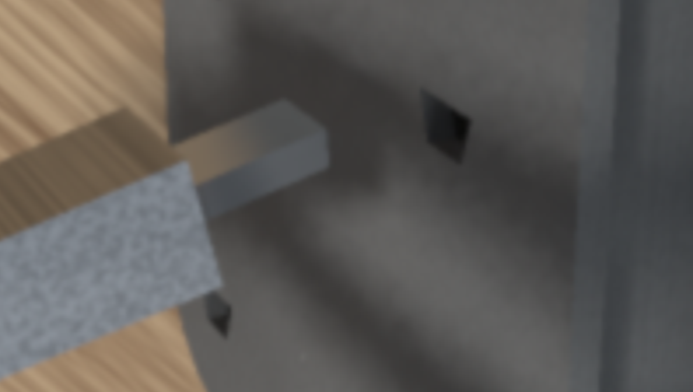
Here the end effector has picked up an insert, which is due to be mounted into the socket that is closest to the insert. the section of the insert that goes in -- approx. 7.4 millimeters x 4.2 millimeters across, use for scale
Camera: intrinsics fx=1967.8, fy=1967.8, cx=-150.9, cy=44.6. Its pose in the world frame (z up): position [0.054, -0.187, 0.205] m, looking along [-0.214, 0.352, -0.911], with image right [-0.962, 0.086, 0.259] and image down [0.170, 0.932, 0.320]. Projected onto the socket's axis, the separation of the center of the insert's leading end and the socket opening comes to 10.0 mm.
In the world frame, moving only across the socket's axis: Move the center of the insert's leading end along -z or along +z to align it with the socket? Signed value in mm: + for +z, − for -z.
4
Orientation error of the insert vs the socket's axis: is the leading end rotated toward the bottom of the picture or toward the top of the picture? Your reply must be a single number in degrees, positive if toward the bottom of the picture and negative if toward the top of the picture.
-12
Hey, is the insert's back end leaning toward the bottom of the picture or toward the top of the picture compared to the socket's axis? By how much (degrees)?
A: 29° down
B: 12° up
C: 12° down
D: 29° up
C
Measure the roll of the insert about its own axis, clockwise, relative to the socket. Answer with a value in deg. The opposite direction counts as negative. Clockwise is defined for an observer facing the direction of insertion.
-1
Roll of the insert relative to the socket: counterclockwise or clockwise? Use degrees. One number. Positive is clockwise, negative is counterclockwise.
-1
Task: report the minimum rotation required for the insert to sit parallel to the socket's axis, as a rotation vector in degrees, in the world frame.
[0, 0, -13]
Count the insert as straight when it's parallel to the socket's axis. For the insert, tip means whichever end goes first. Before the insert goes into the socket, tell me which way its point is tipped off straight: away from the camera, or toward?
Toward
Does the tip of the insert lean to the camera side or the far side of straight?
It leans to the camera side, by 6°.
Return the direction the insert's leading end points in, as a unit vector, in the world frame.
[-0.97, -0.23, 0.00]
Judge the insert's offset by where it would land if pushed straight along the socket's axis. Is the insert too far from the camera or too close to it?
Too far from the camera, by 4 mm.
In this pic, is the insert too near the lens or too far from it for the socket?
Too far
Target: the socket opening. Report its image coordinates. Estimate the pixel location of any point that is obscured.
(444, 128)
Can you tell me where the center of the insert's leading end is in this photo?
(311, 134)
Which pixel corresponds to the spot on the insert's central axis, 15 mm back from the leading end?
(150, 203)
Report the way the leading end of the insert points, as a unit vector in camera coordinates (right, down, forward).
[0.92, -0.38, 0.13]
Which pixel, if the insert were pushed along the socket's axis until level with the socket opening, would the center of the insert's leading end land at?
(418, 113)
